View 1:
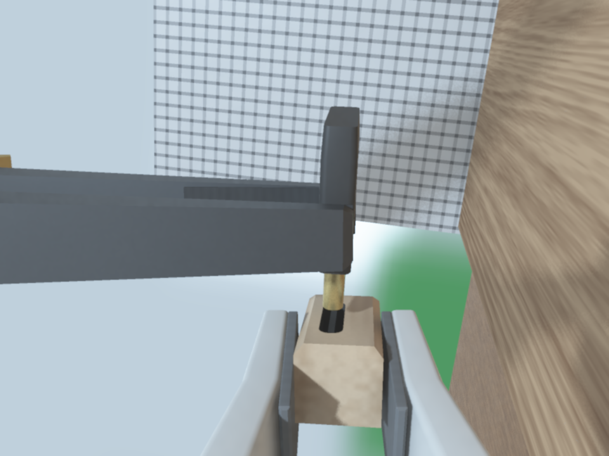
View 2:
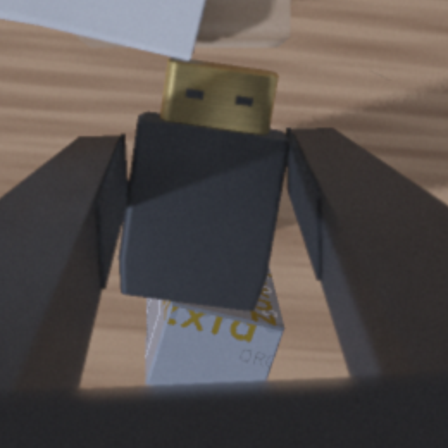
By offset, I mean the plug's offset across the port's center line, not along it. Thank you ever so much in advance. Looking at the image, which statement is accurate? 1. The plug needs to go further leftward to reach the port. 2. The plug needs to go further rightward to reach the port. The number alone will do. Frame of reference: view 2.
1
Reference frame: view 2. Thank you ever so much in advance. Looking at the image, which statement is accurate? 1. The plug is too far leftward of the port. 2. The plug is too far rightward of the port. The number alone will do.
2
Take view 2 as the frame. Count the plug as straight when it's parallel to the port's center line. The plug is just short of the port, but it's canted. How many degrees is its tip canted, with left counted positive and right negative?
-8°
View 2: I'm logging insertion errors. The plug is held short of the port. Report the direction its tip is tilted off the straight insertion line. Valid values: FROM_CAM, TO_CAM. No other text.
TO_CAM
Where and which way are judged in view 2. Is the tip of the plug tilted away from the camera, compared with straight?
No
